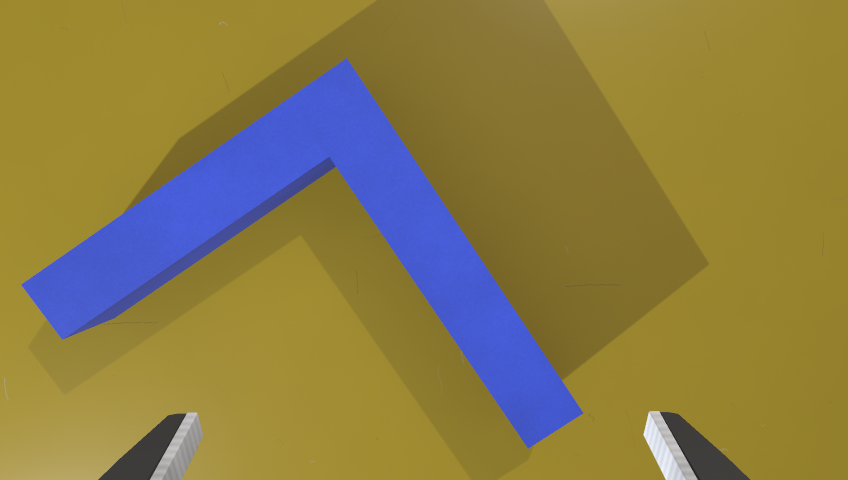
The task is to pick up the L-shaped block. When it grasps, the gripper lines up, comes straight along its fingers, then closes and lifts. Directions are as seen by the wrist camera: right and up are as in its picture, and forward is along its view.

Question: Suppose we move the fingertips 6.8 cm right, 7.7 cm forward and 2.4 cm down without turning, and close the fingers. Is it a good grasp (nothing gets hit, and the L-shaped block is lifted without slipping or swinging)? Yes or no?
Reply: No

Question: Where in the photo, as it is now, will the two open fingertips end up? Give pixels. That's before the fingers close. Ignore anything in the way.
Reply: (473, 416) and (741, 415)

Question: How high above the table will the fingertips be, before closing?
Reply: 1.4 cm

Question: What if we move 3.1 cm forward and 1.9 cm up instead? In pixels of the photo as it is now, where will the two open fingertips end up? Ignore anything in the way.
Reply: (247, 316) and (599, 315)

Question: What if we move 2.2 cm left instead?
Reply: (101, 423) and (545, 422)

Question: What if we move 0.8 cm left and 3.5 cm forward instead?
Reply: (224, 381) and (565, 380)

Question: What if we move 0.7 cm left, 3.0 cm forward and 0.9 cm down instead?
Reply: (222, 416) and (576, 415)

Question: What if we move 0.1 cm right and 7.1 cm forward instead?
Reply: (287, 354) and (564, 353)

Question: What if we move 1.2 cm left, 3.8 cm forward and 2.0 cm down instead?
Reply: (217, 446) and (551, 445)

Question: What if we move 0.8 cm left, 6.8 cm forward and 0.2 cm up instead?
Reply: (261, 350) and (542, 349)
